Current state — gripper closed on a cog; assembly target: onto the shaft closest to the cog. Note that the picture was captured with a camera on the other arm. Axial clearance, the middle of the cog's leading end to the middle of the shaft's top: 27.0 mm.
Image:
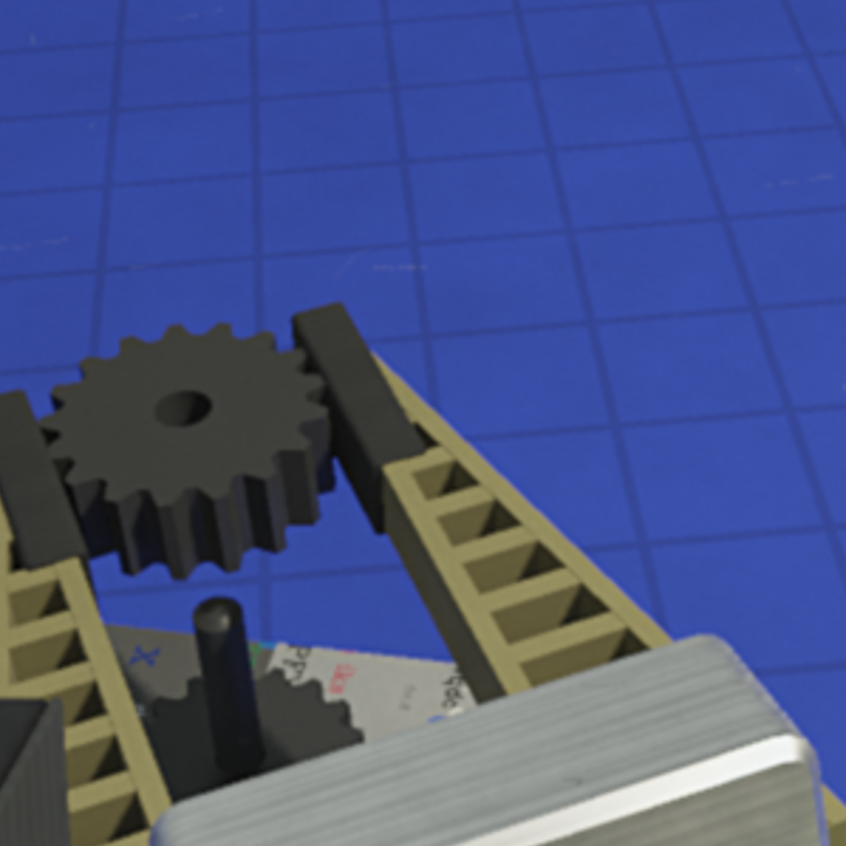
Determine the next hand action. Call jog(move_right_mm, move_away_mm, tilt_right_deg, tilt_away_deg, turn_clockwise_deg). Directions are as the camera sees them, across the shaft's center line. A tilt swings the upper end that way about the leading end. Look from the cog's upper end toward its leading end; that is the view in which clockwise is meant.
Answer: jog(-0.1, -0.1, 1, 0, 0)
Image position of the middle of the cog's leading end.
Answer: x=196, y=483
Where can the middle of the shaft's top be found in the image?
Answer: x=216, y=607
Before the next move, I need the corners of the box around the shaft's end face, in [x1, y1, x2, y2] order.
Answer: [199, 595, 233, 618]
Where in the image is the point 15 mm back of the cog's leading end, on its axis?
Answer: x=183, y=409
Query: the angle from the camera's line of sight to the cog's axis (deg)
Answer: 50°
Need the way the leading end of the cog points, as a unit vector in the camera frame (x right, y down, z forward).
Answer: [0.06, 0.77, 0.63]
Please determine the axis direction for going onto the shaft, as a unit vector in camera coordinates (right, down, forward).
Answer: [0.04, 0.78, 0.63]
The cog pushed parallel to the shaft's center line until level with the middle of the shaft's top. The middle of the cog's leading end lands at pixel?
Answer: x=216, y=606
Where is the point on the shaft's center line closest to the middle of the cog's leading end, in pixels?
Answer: x=196, y=483
